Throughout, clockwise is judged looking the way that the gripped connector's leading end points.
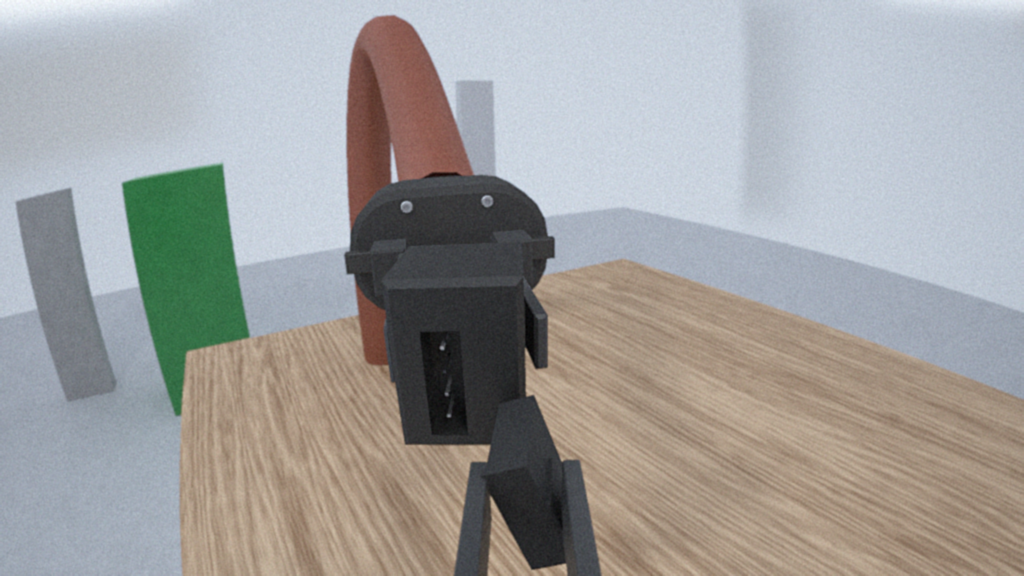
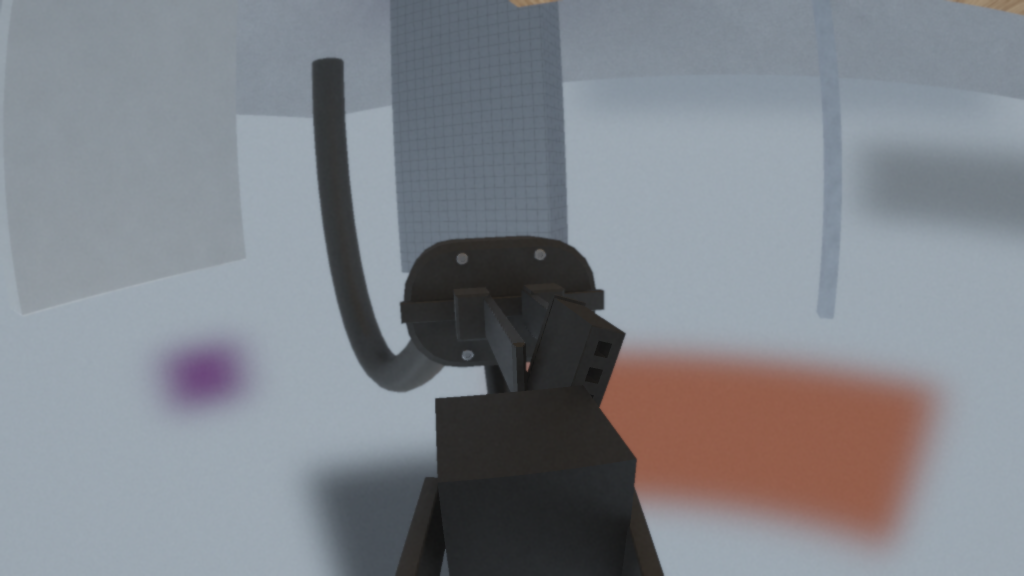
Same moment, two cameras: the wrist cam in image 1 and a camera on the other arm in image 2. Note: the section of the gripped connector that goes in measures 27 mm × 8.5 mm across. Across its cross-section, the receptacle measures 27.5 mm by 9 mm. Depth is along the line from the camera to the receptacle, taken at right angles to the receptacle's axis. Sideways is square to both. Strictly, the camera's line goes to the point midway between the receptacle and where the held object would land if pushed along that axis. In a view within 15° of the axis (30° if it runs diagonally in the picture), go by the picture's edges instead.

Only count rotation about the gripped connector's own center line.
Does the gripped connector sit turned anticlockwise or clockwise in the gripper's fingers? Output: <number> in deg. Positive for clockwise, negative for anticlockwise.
-19
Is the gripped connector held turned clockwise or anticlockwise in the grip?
anticlockwise
